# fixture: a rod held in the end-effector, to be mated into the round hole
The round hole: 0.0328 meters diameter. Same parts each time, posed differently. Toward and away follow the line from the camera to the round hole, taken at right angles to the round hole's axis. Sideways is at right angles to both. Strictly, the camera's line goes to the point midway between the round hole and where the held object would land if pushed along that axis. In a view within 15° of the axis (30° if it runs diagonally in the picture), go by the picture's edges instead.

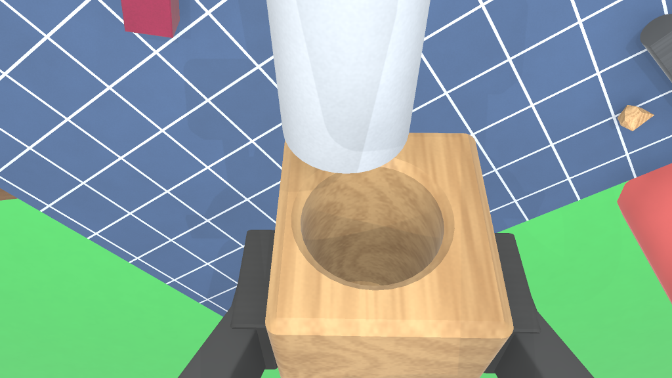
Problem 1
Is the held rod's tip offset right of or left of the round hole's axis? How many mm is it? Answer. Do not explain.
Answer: left, 7.3 mm
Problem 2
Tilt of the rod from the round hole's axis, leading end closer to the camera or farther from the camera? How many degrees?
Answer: 0.0°
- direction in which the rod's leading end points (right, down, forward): [0.00, 0.61, 0.79]

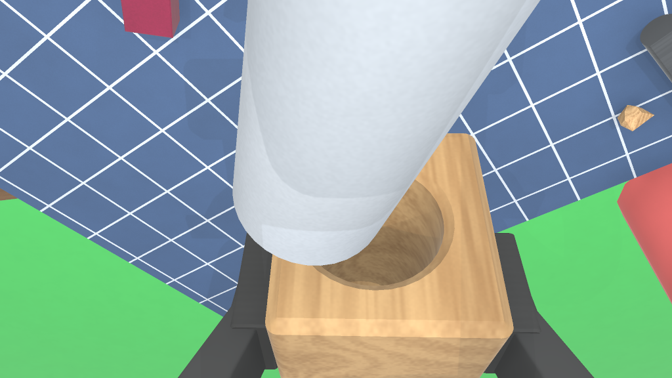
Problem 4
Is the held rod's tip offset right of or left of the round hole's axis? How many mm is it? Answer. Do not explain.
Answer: left, 13.0 mm
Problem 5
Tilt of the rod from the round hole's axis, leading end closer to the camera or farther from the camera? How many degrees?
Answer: farther, 7.6°
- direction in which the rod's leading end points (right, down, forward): [-0.21, 0.48, 0.85]

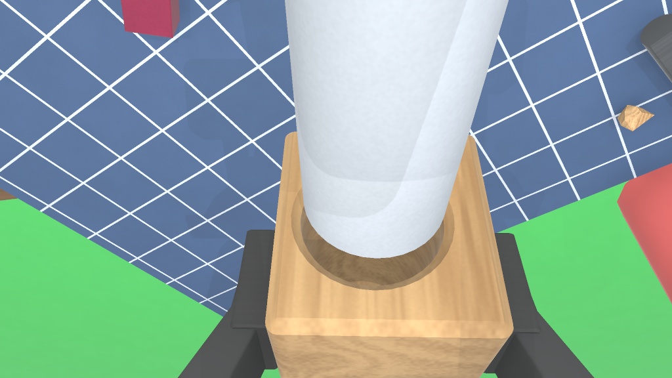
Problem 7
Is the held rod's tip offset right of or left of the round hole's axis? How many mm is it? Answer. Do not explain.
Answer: 0.0 mm
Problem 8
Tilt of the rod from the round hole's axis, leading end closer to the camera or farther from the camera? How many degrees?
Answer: 0.0°
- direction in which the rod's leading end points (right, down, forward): [0.00, 0.61, 0.79]

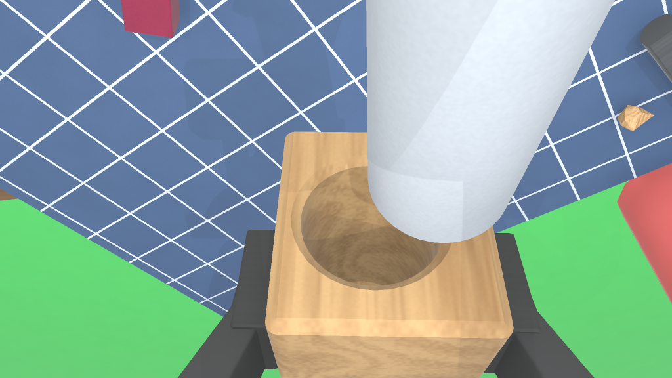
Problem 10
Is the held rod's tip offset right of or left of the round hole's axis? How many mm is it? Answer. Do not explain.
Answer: right, 12.8 mm
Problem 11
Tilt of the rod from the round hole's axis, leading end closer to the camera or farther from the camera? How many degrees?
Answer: farther, 8.9°
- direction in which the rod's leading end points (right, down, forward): [0.06, 0.49, 0.87]

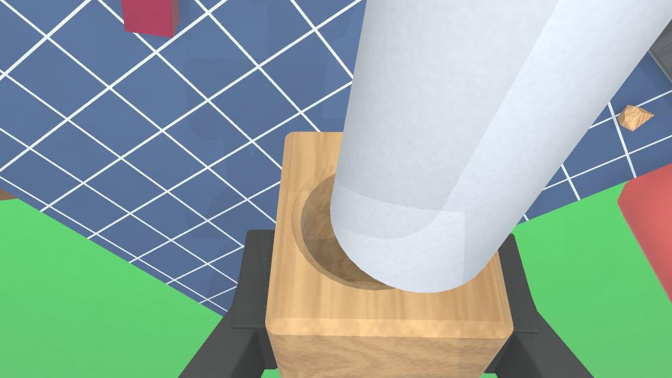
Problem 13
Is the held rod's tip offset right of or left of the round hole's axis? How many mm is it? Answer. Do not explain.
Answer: right, 8.0 mm
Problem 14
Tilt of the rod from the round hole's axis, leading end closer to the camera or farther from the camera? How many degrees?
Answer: 0.0°
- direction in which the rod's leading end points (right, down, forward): [-0.11, 0.59, 0.80]

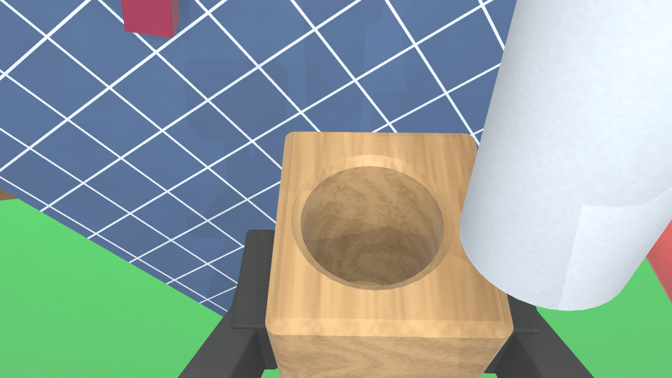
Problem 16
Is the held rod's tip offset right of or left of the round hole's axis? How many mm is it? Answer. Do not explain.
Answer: right, 33.4 mm
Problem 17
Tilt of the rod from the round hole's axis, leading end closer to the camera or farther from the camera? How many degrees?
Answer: closer, 7.5°
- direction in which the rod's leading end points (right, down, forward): [0.00, 0.71, 0.70]

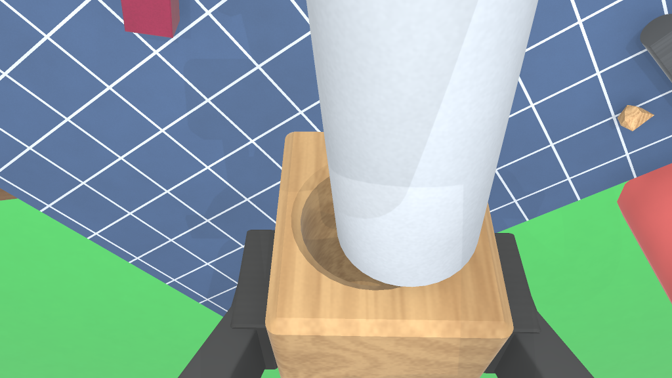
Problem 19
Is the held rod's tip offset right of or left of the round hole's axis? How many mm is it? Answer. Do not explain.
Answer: right, 7.7 mm
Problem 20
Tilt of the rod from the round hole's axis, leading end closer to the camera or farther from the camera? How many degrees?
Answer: closer, 1.6°
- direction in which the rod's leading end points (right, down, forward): [0.08, 0.64, 0.77]
